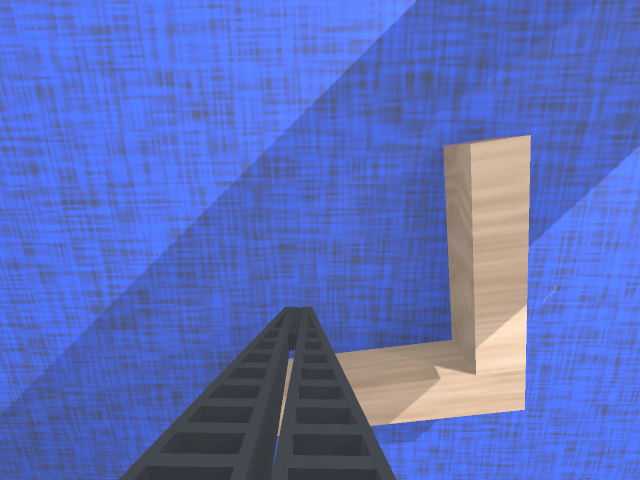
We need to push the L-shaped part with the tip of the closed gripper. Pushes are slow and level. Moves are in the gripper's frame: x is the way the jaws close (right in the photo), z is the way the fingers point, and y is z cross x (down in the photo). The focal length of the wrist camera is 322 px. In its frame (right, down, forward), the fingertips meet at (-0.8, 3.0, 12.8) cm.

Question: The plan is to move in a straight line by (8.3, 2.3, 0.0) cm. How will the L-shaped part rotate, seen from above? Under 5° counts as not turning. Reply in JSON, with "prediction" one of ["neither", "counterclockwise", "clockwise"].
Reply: {"prediction": "neither"}

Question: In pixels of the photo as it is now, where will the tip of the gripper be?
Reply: (501, 367)

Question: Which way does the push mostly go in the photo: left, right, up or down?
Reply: right

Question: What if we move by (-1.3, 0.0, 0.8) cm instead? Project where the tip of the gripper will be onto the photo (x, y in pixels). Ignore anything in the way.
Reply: (269, 305)
